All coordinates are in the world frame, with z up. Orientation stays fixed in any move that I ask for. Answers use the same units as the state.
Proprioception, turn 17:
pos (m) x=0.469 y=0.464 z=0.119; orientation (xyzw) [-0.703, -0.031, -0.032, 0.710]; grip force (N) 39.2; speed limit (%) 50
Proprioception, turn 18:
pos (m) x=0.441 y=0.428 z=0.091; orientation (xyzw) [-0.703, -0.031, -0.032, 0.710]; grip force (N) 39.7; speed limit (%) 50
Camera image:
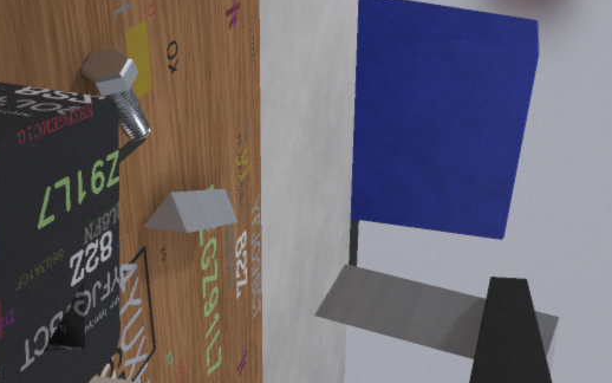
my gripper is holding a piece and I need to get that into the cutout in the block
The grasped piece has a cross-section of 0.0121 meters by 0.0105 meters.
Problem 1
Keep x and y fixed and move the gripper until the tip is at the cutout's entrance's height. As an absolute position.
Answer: x=0.441 y=0.428 z=0.048

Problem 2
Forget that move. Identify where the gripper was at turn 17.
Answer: x=0.469 y=0.464 z=0.119

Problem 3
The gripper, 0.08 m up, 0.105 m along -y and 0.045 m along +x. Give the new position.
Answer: x=0.486 y=0.323 z=0.171

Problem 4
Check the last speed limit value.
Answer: 50%
